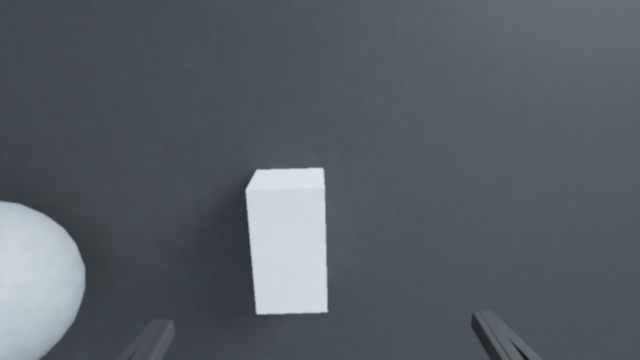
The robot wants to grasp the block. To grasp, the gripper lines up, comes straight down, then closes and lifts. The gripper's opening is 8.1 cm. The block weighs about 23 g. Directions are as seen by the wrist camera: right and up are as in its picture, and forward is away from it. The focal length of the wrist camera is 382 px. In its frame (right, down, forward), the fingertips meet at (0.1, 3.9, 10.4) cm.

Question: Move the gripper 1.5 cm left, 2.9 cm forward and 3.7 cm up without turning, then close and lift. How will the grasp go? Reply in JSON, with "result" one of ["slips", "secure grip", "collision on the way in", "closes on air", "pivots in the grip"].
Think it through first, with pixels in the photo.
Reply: Open fingertips: (164, 187) and (395, 181)
Their height above the table: 0.8 cm
Way in: clear.
The fingers overlap it by 1.5 cm from their tips.
Width at the pads: 2.4 cm
Once gripped, the pads press on it head-on.
Weight: about 23 g
Center of mass: (291, 238), 1.9 cm horizontally from the middle of where it's gripped
The pads can hold that.
Answer: {"result": "secure grip"}

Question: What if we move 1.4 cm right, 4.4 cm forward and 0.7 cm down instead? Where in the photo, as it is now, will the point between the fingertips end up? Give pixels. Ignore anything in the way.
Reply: (358, 298)

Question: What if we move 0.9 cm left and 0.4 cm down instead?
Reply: (290, 337)
